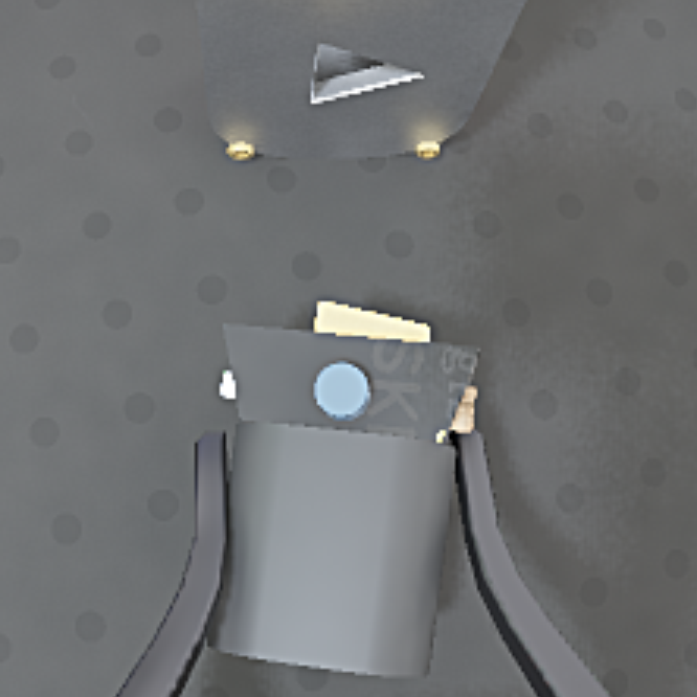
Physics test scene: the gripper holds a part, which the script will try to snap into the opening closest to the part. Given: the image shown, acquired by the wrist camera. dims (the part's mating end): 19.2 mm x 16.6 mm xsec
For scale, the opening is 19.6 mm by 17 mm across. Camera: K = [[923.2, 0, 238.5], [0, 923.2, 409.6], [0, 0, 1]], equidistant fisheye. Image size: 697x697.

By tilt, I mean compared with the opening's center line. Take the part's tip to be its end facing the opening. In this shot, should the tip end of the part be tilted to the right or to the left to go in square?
It should be tilted to the left.
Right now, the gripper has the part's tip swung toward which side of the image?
Right
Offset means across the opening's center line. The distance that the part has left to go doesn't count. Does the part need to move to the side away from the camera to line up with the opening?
No
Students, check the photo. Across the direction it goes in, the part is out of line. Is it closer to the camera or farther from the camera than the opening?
Farther
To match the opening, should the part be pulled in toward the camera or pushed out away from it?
Pulled in
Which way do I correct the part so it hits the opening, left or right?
right
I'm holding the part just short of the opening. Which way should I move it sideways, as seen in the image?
Right.
